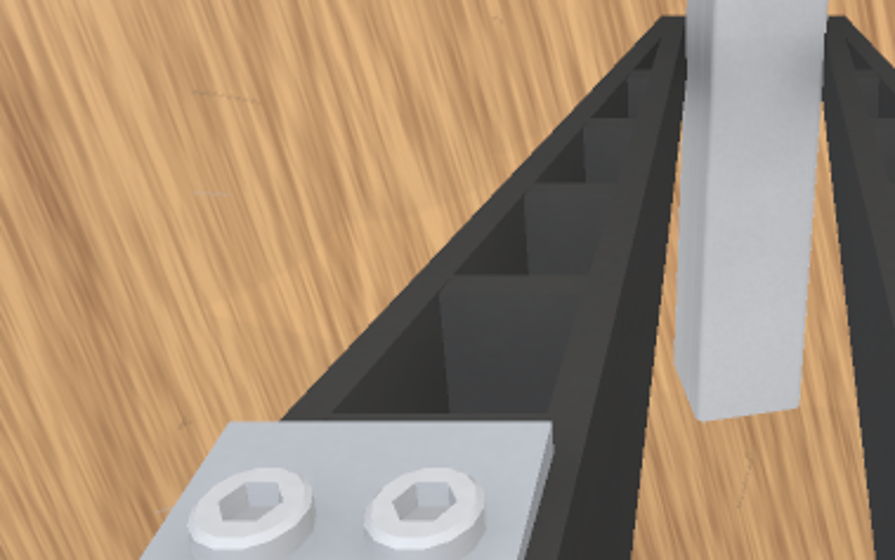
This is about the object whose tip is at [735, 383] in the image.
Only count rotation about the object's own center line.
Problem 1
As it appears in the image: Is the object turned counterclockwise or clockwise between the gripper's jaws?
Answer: Counterclockwise
